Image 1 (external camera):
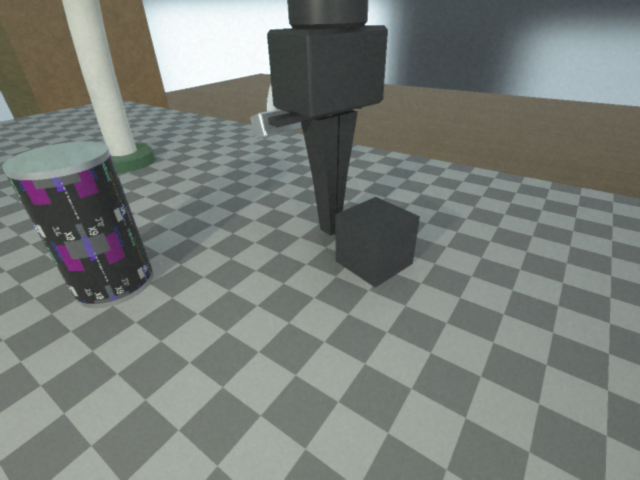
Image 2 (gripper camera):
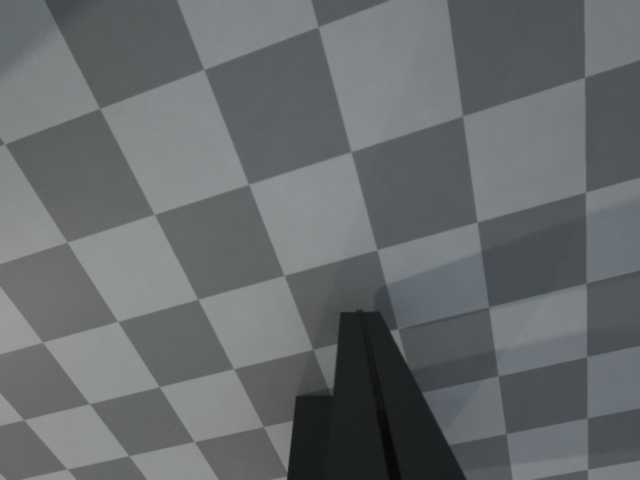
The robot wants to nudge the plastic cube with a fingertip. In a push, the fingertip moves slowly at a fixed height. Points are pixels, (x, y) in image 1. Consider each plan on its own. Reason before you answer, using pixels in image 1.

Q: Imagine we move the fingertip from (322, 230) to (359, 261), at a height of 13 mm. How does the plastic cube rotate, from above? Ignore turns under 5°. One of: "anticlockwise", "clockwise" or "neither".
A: Center of mass: (375, 239)
Looking along the push, its line passes 22 mm right of the center of mass.
Pushing on the right turns it counterclockwise.
Answer: anticlockwise

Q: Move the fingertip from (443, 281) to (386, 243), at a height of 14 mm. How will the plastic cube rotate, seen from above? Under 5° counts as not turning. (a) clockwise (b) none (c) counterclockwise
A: Center of mass: (375, 239)
Looking along the push, its line passes 18 mm right of the center of mass.
Pushing on the right turns it counterclockwise.
Answer: c

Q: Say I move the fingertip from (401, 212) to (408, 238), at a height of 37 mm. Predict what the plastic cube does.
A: Center of mass: (375, 239)
Looking along the push, its line passes 27 mm left of the center of mass.
Pushing on the left turns it clockwise.
Answer: It slides, and turns clockwise by about 30° (seen from above).

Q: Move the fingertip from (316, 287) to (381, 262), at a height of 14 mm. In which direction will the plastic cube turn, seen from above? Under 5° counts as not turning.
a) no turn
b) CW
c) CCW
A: Center of mass: (375, 239)
Looking along the push, its line passes 19 mm right of the center of mass.
Pushing on the right turns it counterclockwise.
Answer: c

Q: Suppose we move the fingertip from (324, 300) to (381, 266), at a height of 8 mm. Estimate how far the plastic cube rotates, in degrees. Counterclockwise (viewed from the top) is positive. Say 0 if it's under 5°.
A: Center of mass: (375, 239)
Looking along the push, its line passes 16 mm right of the center of mass.
Pushing on the right turns it counterclockwise.
Answer: 15
